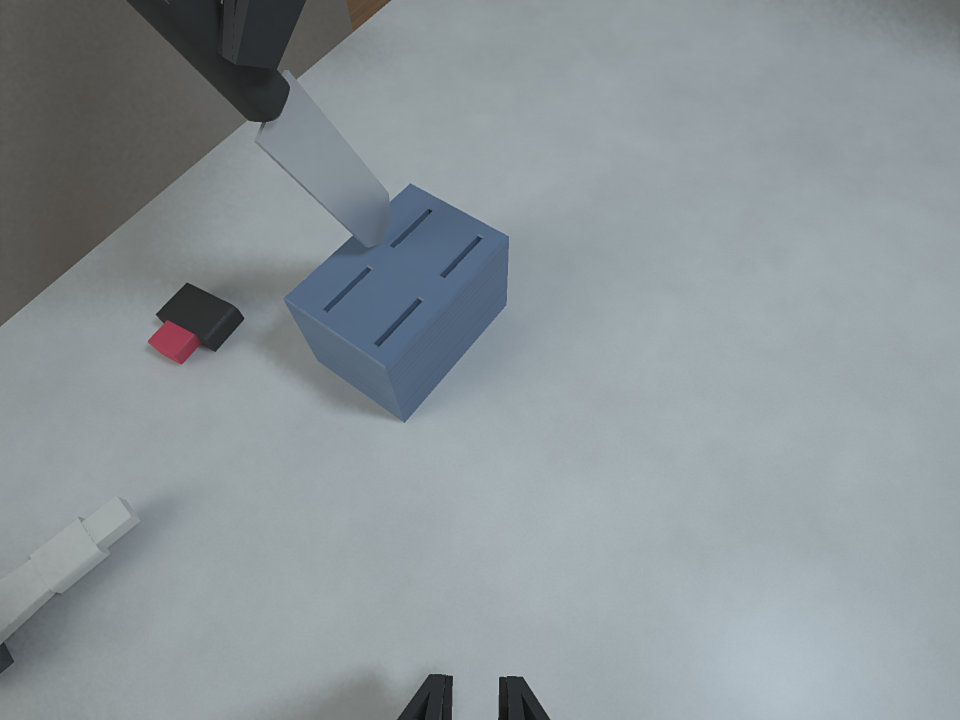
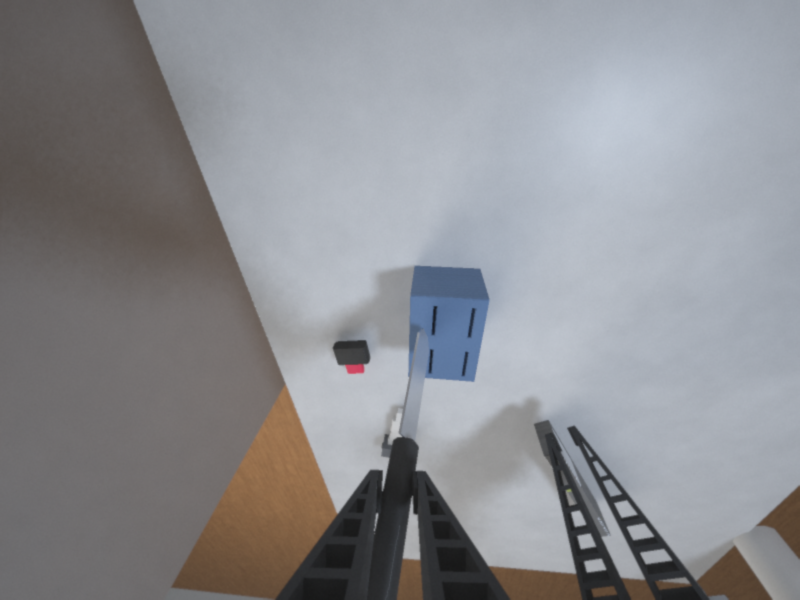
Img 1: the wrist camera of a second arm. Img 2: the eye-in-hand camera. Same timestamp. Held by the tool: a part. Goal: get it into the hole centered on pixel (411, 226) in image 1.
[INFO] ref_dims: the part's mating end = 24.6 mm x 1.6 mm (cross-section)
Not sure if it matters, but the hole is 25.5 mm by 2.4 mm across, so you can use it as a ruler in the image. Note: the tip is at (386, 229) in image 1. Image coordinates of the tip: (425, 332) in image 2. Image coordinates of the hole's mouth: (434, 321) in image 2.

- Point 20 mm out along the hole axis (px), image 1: (404, 191)
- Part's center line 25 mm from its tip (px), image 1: (355, 196)
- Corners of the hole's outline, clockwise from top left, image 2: (433, 306), (436, 306), (434, 335), (431, 335)
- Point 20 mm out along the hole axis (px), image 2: (433, 338)
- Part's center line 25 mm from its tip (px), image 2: (419, 363)
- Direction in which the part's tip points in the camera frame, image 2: [0.20, -0.76, 0.61]
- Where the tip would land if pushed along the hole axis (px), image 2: (425, 330)
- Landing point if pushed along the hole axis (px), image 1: (387, 233)
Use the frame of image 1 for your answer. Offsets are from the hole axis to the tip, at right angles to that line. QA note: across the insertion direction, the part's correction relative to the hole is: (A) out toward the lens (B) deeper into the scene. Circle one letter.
B
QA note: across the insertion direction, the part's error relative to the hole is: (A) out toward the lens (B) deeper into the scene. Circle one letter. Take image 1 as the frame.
A
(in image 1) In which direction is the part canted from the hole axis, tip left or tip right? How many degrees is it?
Right, 19°
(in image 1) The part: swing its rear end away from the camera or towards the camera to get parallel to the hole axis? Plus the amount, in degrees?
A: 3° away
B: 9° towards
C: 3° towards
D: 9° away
D
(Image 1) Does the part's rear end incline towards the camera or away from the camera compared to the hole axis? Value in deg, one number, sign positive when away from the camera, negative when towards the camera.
-9
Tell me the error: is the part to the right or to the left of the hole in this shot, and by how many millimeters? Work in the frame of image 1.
To the left, 10.5 millimeters
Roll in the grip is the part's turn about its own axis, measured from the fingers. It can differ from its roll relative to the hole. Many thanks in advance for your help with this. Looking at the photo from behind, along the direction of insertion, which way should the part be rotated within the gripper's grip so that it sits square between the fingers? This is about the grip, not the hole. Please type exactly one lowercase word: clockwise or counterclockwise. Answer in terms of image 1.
clockwise
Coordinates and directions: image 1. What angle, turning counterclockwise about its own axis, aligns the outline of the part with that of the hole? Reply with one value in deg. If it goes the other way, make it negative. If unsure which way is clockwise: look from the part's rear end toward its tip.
-17
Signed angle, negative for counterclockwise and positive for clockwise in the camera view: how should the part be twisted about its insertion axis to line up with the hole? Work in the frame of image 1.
17°
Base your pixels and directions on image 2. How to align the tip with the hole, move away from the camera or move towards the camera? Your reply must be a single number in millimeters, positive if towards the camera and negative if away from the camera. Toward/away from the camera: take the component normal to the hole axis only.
8.6
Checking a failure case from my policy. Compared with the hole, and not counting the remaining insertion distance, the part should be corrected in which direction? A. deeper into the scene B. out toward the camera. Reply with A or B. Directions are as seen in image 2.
B
